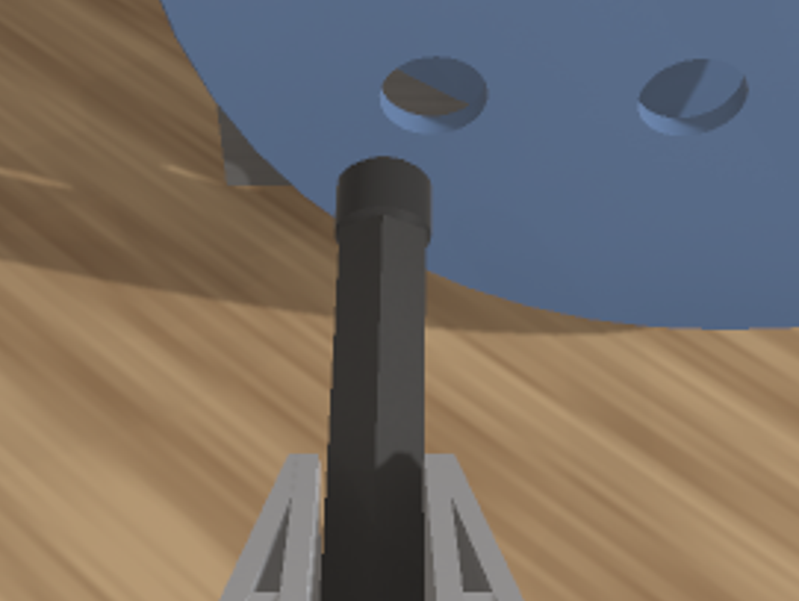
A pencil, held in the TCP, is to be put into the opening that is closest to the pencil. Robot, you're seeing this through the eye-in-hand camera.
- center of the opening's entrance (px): (433, 96)
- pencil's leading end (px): (384, 180)
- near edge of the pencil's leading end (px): (382, 156)
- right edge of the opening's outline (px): (487, 95)
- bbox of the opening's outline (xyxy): [380, 56, 487, 133]
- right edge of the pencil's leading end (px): (422, 180)
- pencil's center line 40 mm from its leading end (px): (374, 506)
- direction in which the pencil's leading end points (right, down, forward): [0.03, -0.83, 0.56]
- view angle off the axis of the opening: 45°
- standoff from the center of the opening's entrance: 12.2 mm
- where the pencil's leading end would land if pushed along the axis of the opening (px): (383, 105)
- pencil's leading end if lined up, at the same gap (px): (436, 171)
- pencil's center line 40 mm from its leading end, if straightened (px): (386, 494)
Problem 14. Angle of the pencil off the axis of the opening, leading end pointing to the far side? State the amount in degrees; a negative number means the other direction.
-4
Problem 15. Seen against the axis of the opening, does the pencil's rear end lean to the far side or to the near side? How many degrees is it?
far side, 4°
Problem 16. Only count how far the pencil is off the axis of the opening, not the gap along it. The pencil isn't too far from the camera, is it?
Yes, it is.
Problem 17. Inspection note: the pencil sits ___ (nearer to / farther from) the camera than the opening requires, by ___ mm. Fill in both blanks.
Farther from, 1.3 mm
